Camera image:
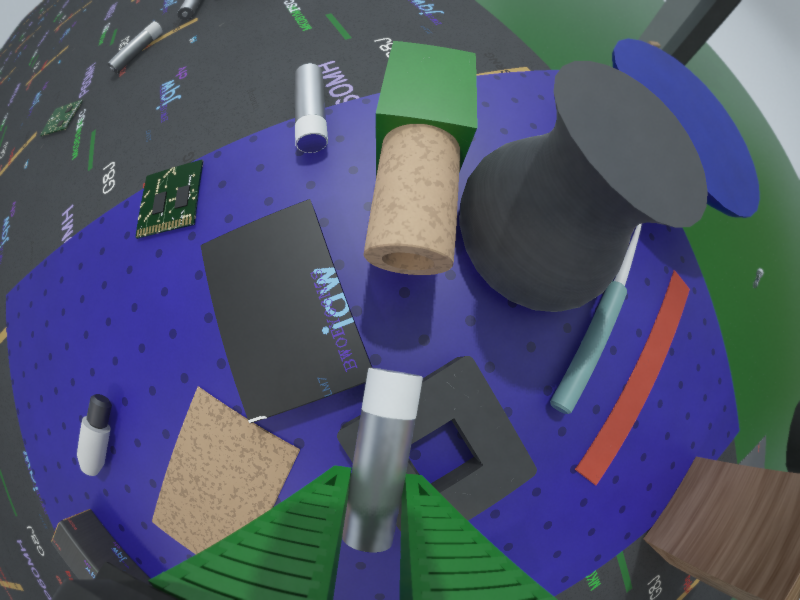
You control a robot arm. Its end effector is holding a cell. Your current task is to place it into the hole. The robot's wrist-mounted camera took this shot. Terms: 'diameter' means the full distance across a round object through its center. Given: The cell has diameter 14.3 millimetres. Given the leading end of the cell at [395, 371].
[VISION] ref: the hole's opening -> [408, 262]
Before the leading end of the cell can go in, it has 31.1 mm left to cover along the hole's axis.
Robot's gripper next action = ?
Swing the cell's rear end 3° to the right, pivoting on its tip. Shift the cell 3.5 mm further from the camera. Then push it straight in.

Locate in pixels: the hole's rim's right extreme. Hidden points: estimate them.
[434, 265]

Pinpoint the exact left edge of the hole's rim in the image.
[381, 259]

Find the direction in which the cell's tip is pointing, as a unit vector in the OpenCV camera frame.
[0.16, -0.97, 0.19]

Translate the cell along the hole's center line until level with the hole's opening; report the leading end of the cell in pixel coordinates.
[409, 258]

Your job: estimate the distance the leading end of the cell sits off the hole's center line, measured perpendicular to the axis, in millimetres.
3.5 mm
